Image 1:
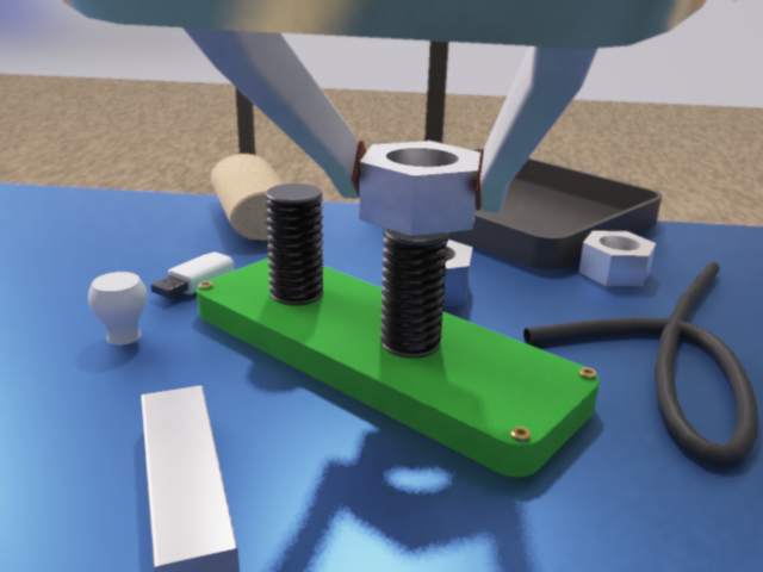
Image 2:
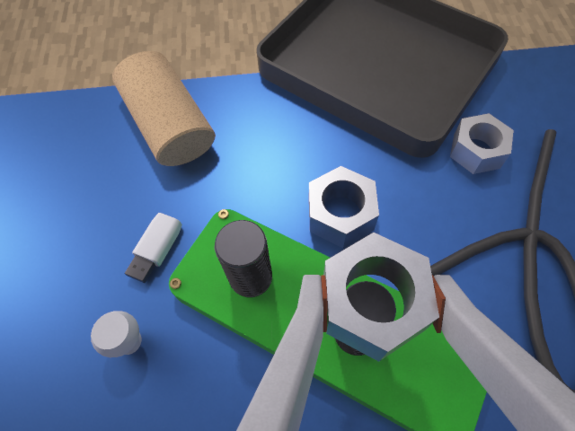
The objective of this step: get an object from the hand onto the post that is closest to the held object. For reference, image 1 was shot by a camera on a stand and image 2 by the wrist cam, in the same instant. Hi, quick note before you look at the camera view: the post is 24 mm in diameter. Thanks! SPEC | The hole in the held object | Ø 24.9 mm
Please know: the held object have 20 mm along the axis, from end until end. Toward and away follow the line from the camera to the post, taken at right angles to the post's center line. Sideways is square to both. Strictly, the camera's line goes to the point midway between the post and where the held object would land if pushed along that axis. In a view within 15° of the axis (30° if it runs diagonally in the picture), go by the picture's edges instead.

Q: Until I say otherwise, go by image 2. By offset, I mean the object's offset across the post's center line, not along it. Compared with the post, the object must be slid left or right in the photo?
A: Left
